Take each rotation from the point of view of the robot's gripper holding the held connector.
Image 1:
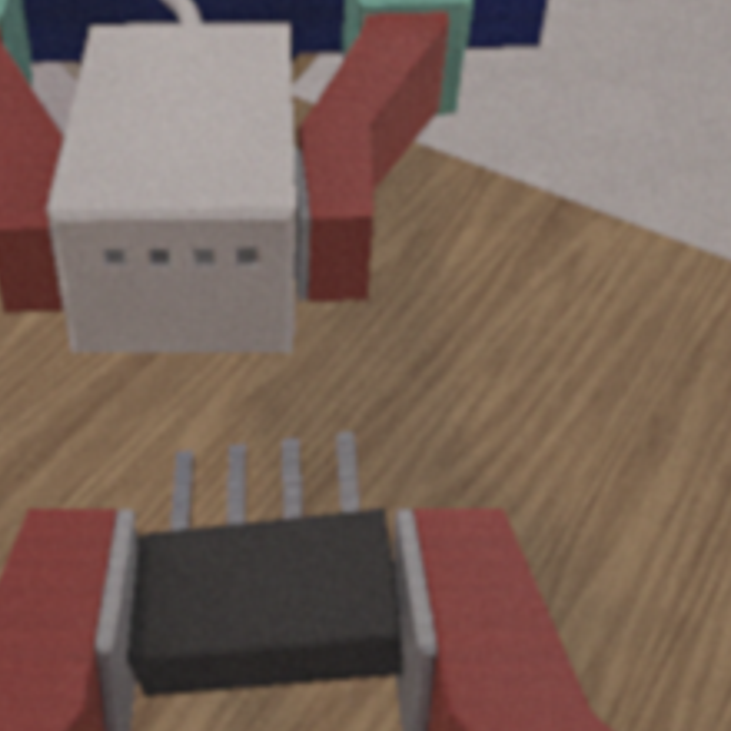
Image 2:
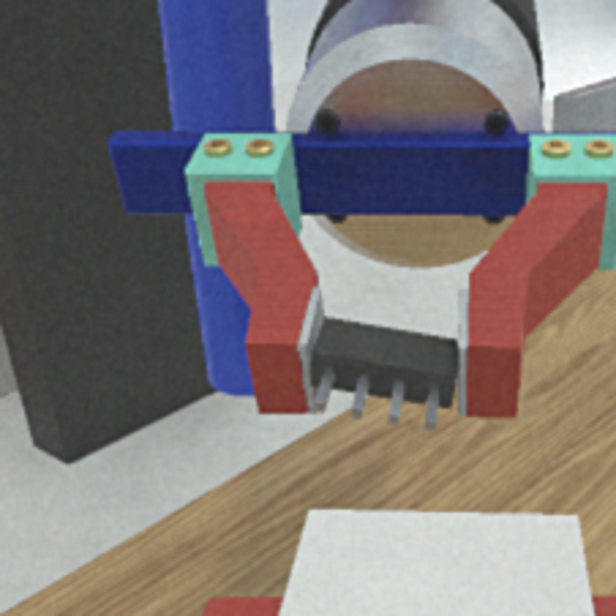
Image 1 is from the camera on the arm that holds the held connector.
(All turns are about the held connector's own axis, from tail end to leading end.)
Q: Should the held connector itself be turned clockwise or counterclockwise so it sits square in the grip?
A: clockwise

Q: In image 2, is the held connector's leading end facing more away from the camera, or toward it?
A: toward
